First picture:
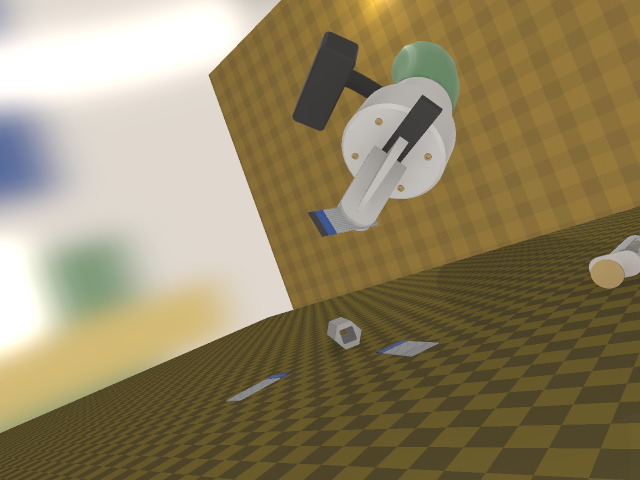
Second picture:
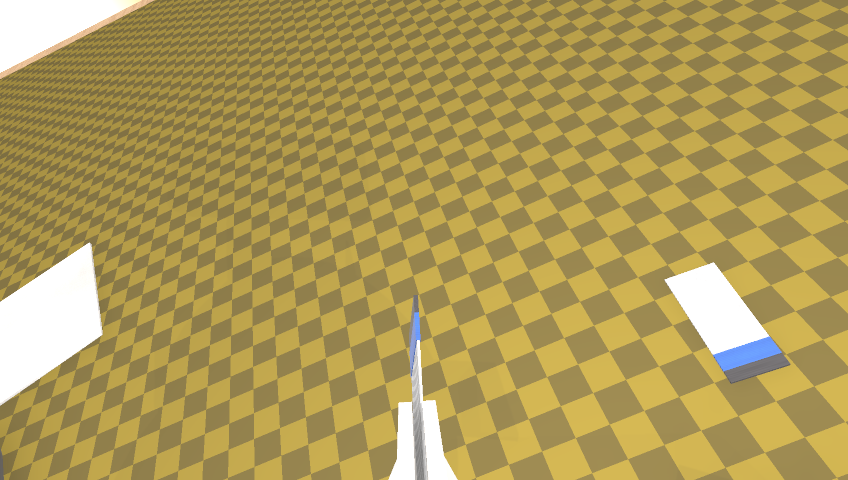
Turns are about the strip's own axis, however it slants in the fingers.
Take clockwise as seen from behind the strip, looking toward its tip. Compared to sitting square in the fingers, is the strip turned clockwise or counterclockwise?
Clockwise
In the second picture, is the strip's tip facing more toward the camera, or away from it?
Away
